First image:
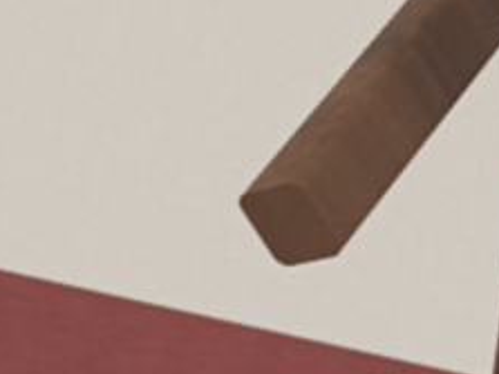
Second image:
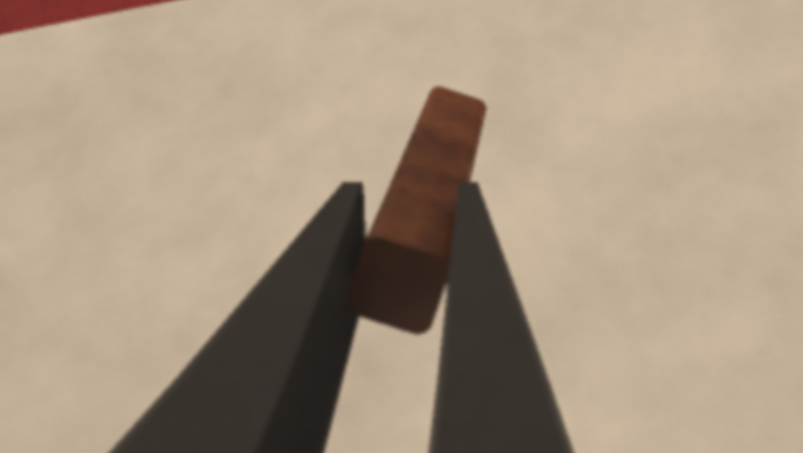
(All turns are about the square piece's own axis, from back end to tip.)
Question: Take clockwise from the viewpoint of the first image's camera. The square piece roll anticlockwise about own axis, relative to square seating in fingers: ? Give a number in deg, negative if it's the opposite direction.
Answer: 18
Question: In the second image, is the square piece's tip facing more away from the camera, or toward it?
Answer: away
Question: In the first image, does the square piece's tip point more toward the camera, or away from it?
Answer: toward
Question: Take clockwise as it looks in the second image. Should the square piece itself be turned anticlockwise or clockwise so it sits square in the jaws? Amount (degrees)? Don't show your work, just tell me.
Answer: anticlockwise, 18 deg
